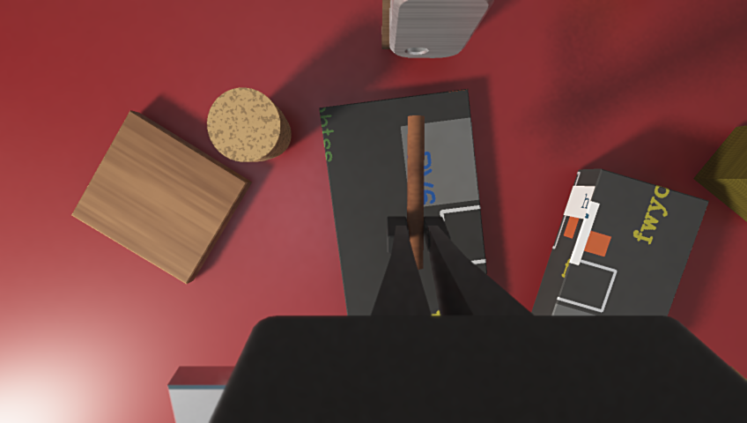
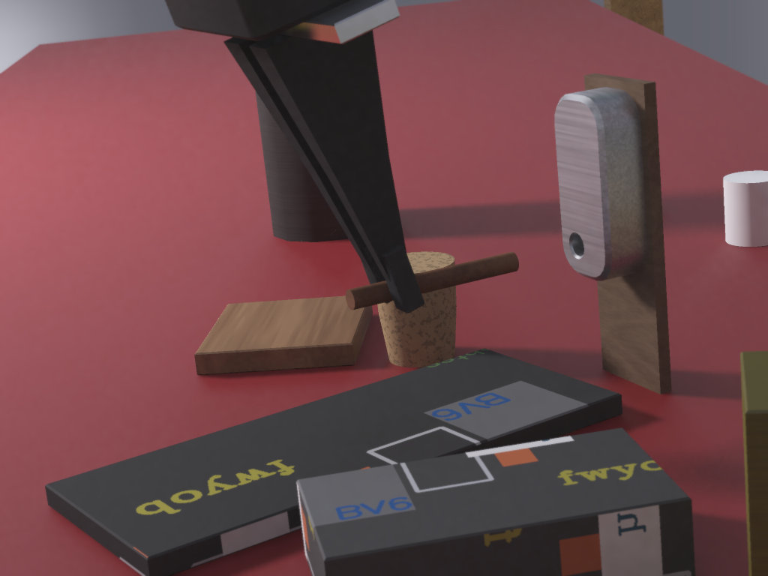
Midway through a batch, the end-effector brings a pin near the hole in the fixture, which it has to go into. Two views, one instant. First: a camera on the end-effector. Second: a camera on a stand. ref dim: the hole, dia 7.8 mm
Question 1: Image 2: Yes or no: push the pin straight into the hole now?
Yes. It's lined up and straight, so slide it straight in.
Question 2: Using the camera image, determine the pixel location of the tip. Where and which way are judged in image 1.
(416, 116)
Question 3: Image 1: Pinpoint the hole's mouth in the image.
(416, 51)
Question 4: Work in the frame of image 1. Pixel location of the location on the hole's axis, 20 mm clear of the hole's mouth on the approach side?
(416, 103)
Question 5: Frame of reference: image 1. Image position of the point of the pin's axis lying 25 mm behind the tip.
(415, 179)
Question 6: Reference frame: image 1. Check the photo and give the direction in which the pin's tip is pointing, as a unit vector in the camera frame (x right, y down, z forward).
[0.00, -1.00, -0.09]
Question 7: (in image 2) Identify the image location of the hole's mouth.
(576, 245)
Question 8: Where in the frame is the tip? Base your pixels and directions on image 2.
(513, 261)
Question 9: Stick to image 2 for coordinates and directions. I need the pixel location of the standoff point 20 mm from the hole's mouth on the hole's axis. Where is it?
(526, 257)
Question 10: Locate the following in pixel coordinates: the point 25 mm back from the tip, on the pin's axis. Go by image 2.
(448, 276)
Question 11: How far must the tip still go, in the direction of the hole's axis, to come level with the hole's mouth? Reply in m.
0.025 m
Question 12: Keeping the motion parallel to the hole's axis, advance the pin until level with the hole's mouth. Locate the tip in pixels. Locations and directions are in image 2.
(576, 247)
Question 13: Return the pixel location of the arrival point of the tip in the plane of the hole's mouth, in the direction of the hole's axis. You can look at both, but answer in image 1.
(416, 51)
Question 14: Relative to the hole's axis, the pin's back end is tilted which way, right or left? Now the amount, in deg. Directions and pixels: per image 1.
0°
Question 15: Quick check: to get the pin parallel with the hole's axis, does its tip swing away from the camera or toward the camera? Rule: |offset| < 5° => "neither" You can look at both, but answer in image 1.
neither
